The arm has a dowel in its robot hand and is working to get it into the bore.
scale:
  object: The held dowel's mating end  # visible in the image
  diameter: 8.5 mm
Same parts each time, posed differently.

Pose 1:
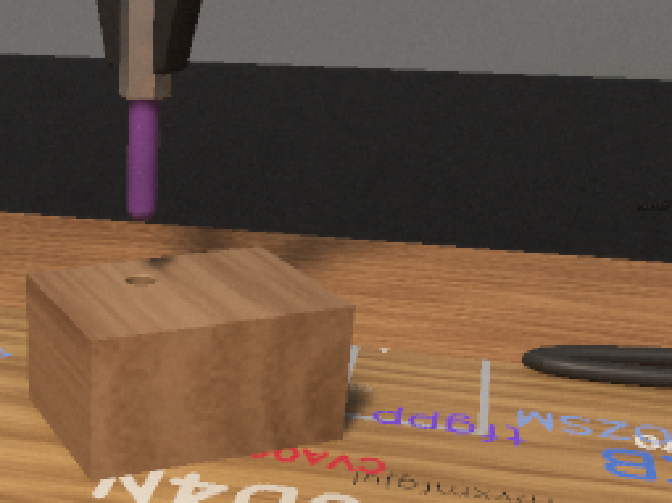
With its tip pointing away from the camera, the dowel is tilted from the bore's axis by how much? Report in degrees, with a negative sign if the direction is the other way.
0

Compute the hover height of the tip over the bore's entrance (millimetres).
18.0

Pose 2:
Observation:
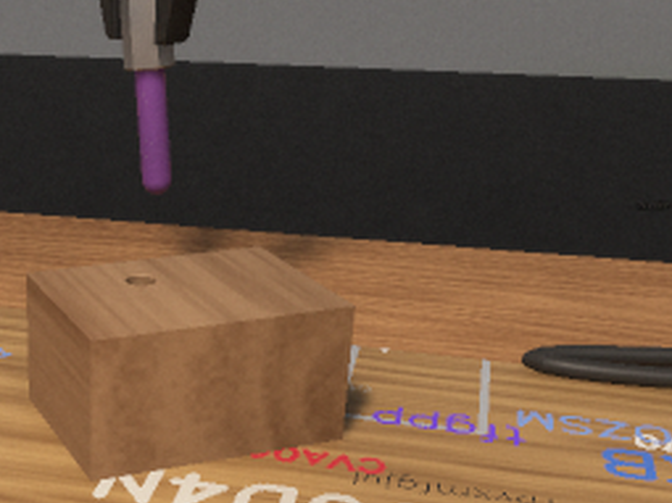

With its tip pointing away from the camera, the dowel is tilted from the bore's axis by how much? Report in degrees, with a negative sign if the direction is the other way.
-4

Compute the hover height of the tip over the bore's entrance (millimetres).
24.6

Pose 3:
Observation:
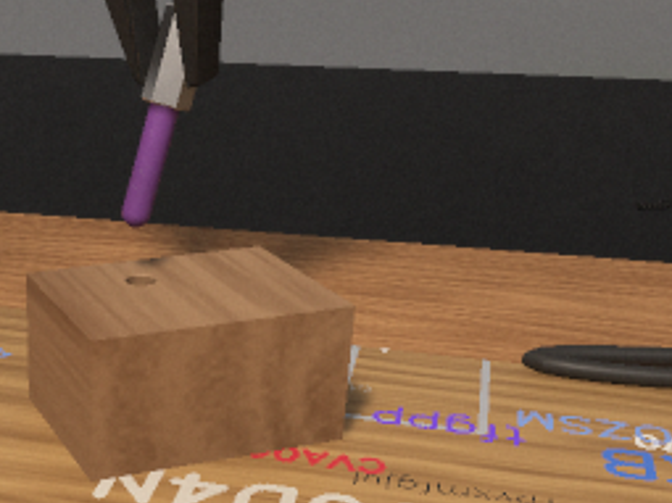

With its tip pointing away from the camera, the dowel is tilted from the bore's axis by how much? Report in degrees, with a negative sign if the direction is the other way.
-9

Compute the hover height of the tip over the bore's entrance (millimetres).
15.4

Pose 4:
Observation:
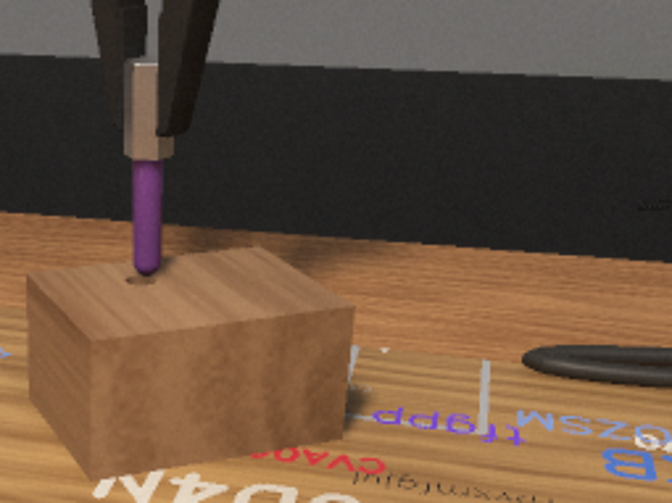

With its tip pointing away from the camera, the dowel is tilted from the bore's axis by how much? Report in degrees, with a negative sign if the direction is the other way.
0

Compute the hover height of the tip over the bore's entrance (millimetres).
0.2

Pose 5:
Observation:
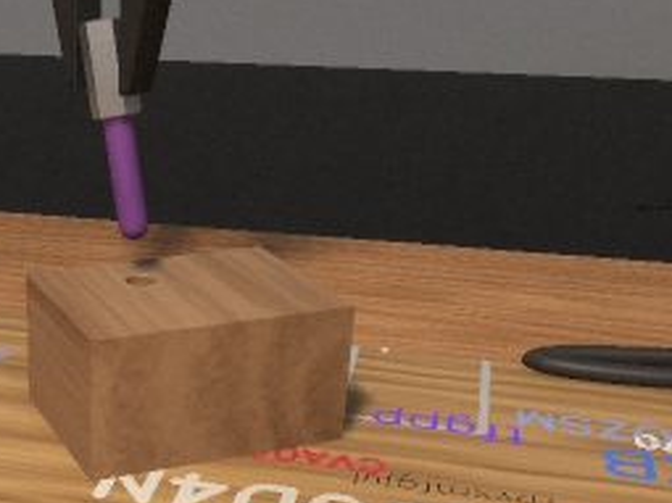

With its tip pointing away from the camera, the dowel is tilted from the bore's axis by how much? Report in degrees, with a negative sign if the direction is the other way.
-10

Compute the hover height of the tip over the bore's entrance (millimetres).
11.9

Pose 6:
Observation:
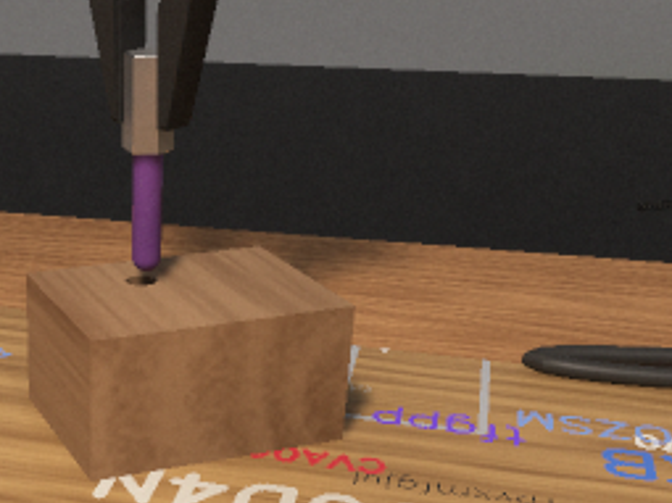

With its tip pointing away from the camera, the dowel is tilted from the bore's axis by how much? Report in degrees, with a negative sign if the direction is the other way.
1

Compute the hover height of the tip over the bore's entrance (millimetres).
3.4

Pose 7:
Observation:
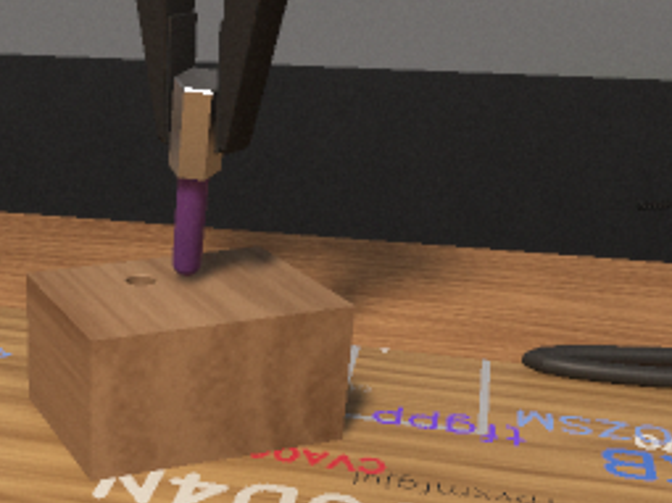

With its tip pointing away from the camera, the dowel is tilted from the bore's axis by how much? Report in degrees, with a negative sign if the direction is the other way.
18

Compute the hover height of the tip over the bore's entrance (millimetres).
2.3

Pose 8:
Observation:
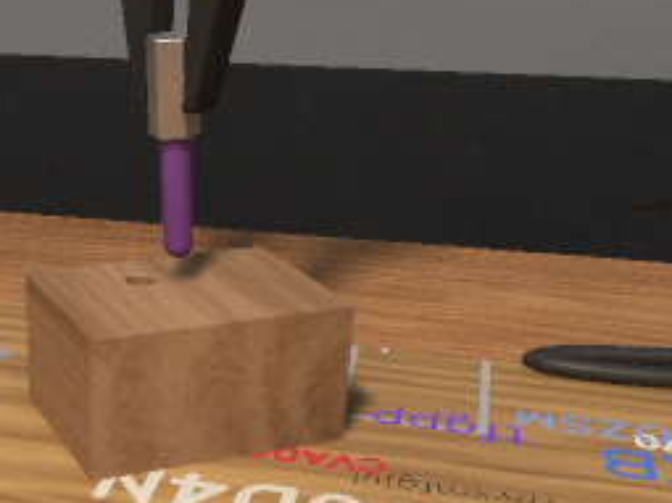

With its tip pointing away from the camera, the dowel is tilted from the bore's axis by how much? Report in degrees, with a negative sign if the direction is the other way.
2

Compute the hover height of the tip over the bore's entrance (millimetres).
8.4
